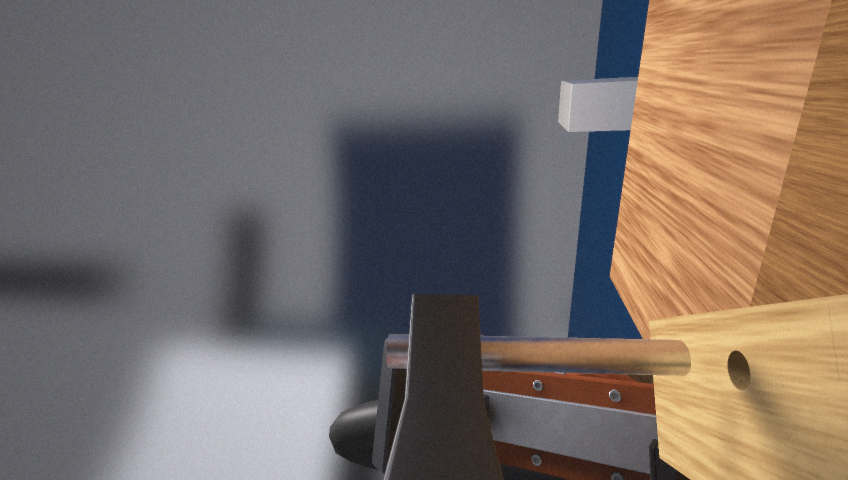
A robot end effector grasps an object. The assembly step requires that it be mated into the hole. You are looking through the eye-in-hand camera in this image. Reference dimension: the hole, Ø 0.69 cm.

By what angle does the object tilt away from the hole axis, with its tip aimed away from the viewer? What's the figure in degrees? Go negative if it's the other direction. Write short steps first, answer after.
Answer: If it were straight, the object would be seen about 68° from end-on
It's seen about 61° from end-on
Its rear end leans 68 - 61 = 7° toward the viewer, so its tip points away from the viewer
Answer: 7

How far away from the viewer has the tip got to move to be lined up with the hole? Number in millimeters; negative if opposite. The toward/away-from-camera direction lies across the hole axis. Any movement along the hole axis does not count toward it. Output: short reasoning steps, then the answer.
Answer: Tip at (680, 357), hole at (738, 370)
Gap along the axis ≈ 8.8 mm
Pushed straight in, it lands at (732, 360)
Its miss has a component of 4.6 px away from the viewer
Scale that way ≈ 3.17 px/mm
Offset = 4.6 / 3.17 = 1.5 mm
Answer: -1.5

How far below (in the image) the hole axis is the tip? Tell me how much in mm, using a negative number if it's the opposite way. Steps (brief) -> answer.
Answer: Tip at (680, 357), hole at (738, 370)
Gap along the axis ≈ 8.8 mm
Pushed straight in, it lands at (732, 360)
Its miss has a component of 9.4 px toward the top of the picture
Scale that way ≈ 5.79 px/mm
Offset = 9.4 / 5.79 = 1.6 mm
Answer: -1.6

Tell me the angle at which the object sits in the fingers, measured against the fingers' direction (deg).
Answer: 90 deg

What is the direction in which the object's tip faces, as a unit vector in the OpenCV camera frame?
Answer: [1.00, 0.01, -0.05]

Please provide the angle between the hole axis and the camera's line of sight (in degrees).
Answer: 62 deg

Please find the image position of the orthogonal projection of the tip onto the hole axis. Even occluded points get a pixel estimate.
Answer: (685, 367)

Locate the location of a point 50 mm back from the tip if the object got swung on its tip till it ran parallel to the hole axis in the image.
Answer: (419, 343)
